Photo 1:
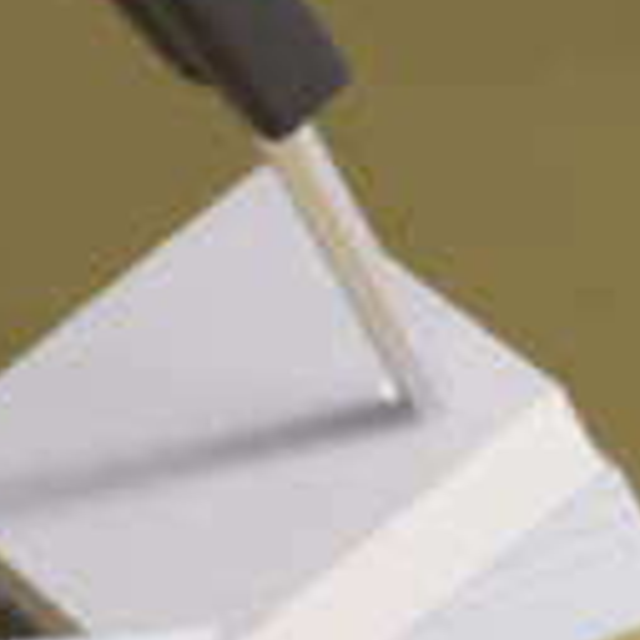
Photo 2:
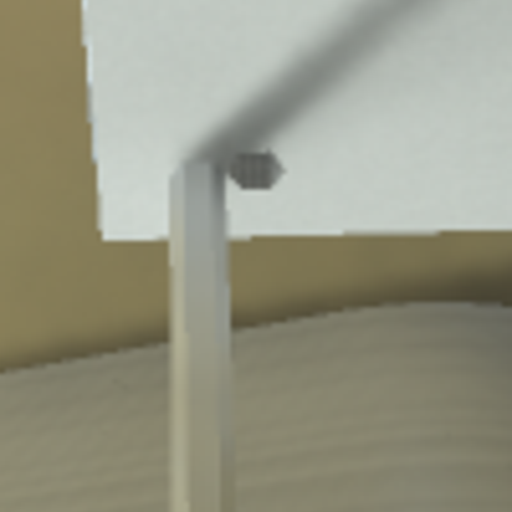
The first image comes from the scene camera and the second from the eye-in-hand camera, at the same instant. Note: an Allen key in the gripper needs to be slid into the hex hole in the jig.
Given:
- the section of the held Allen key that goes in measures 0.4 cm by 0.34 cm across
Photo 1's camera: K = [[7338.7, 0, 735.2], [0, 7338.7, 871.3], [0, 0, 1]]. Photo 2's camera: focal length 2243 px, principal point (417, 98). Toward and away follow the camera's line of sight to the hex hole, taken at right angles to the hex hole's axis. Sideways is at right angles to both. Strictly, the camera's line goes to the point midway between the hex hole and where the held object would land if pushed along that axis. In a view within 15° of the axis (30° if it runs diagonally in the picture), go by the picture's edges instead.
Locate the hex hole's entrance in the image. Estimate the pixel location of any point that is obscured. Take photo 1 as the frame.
(404, 382)

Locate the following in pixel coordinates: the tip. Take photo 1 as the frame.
(435, 403)

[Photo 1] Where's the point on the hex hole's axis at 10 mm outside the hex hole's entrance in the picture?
(351, 288)

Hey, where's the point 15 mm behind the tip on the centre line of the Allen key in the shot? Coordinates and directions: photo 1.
(355, 261)

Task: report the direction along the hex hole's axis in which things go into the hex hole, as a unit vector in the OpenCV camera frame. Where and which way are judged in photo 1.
[0.35, 0.63, 0.69]

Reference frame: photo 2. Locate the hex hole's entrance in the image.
(256, 170)

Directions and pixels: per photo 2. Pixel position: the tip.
(197, 175)

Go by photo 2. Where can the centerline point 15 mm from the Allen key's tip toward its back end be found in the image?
(200, 338)

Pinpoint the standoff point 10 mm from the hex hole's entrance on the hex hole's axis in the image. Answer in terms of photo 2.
(261, 276)

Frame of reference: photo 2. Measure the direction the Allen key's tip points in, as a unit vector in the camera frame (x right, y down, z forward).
[-0.09, -0.70, 0.71]

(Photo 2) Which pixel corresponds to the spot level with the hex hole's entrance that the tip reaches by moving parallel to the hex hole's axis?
(197, 173)

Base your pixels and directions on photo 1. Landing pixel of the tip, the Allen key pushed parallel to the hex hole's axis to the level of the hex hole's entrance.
(436, 404)

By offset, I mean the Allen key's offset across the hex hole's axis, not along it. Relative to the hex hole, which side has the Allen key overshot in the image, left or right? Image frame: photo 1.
Right

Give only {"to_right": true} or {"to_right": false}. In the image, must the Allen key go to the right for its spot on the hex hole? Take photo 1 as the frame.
{"to_right": false}
